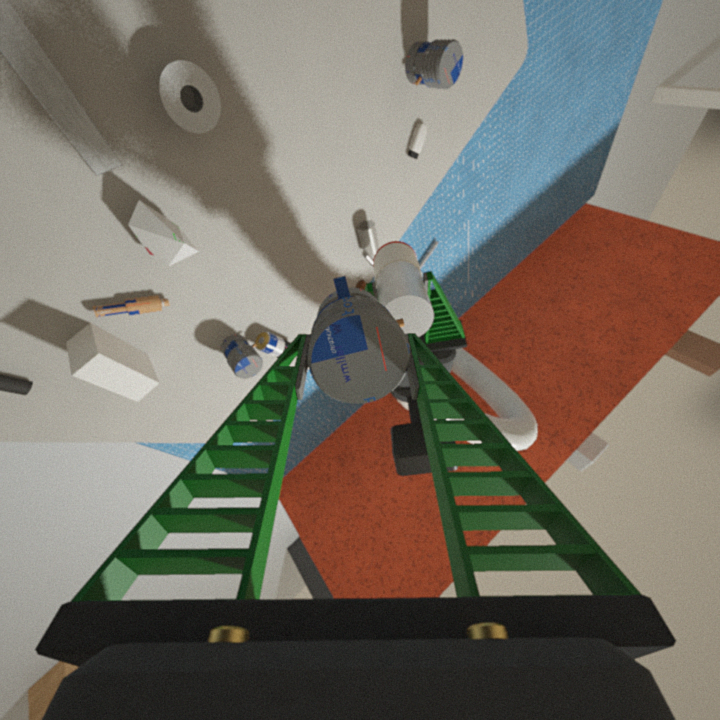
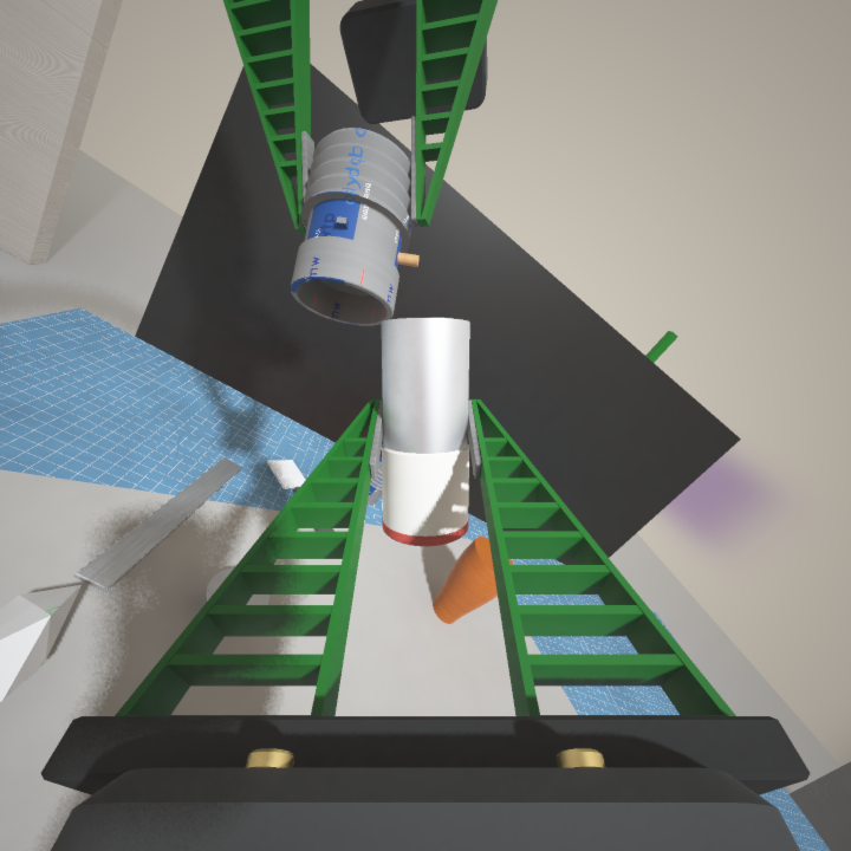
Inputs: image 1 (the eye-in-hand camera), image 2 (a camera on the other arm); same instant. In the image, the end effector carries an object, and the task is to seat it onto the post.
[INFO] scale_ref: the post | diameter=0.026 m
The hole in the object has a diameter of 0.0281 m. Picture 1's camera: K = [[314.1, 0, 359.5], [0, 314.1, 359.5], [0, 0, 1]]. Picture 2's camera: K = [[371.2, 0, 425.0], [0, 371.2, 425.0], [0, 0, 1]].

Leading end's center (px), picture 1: x=350, y=322
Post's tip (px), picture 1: x=406, y=319
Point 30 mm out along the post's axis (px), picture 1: x=415, y=360
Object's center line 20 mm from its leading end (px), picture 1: x=353, y=335
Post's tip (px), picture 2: x=425, y=322
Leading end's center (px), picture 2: x=343, y=304
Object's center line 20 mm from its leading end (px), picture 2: x=354, y=246
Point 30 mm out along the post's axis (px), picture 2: x=425, y=212
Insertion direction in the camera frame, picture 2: [0.00, 0.99, 0.17]
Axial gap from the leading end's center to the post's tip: 6.3 mm
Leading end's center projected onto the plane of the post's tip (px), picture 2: x=343, y=325
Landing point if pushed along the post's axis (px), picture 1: x=350, y=314

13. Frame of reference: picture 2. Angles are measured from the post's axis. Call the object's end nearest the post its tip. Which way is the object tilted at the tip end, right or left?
Left

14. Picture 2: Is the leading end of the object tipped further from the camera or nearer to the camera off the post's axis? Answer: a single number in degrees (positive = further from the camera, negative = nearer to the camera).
-16

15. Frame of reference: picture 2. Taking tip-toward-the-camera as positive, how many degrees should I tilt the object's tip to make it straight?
-16 degrees

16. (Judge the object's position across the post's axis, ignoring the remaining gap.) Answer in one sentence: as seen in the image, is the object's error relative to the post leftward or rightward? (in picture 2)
Its error is leftward.

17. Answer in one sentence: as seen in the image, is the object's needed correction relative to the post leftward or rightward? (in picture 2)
Its needed correction is rightward.

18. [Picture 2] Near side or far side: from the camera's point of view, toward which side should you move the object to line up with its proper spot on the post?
Near side

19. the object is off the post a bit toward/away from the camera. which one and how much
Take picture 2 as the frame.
away, 11.2 mm

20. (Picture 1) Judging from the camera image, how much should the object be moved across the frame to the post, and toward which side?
26.5 mm toward the right

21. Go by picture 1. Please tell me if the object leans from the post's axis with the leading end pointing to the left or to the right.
Left

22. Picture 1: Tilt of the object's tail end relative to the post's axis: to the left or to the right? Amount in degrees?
7° right
